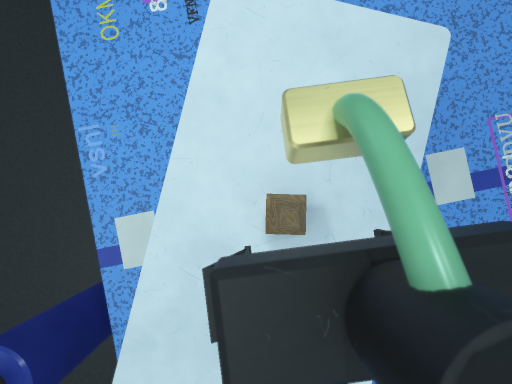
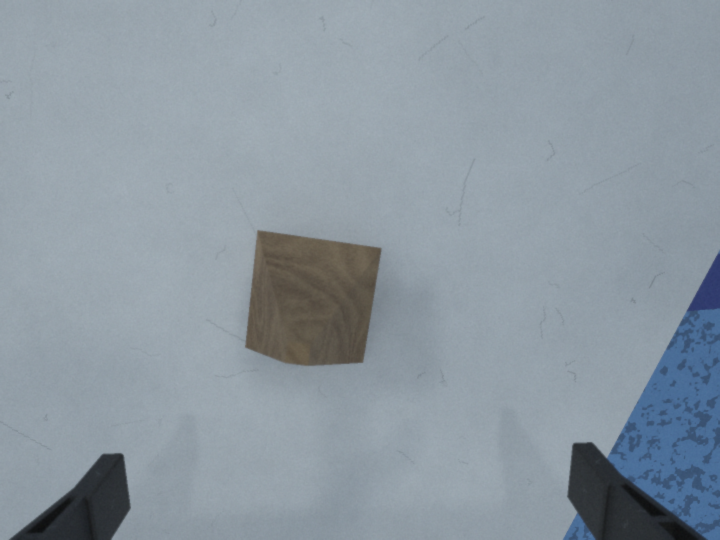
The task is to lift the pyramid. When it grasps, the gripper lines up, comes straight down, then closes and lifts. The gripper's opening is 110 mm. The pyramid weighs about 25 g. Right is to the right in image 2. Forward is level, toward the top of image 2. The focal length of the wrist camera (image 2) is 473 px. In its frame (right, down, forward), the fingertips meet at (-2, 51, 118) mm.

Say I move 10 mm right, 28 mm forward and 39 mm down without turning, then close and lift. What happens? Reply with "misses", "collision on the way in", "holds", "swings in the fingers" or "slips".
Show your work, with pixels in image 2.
Open fingertips: (205, 322) and (552, 316)
Their height above the table: 27 mm
Way in: clear.
The fingers overlap it by 25 mm from their tips.
Width at the pads: 24 mm
Once gripped, the pads press on it about 20° from head-on.
Weight: about 25 g
Center of mass: (308, 311), 1 mm horizontally from the middle of where it's gripped
The pads can hold that.
Answer: holds

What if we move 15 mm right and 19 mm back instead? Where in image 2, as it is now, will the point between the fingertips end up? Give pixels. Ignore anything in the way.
(408, 537)

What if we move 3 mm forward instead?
(351, 465)

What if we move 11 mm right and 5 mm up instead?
(397, 487)

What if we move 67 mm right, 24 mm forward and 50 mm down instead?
(543, 319)

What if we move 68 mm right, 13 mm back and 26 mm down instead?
(567, 456)

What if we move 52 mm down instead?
(349, 381)

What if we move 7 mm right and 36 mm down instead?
(370, 403)
